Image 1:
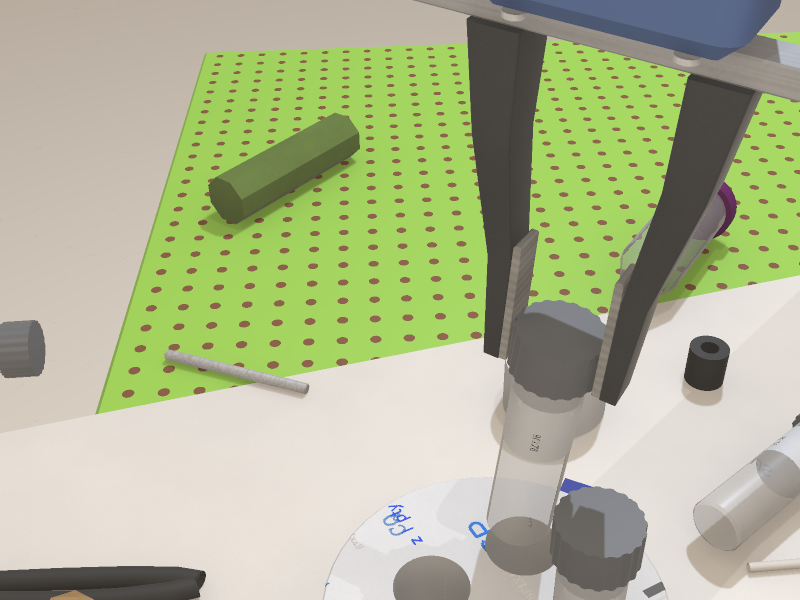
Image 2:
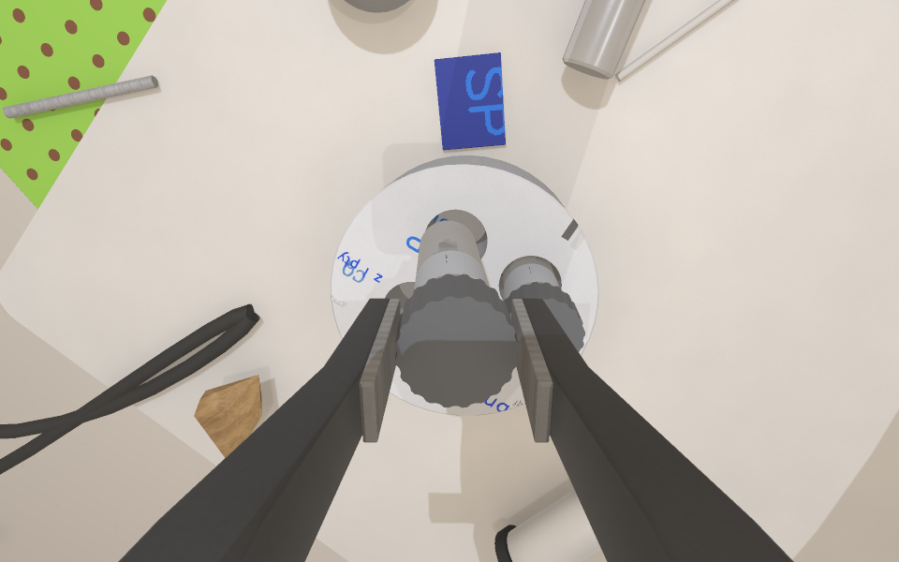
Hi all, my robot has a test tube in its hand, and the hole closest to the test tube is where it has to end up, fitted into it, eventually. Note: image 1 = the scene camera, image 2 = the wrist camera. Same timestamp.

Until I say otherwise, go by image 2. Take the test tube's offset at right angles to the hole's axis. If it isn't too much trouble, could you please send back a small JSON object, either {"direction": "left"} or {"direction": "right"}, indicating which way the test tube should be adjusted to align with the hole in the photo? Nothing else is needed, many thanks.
{"direction": "right"}
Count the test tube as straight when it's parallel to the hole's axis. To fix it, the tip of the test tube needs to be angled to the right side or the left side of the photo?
It needs to be angled to the right side.
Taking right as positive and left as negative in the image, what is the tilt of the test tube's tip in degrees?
-5.7°
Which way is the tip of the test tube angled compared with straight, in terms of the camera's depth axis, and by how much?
Away from the camera, 1.6°
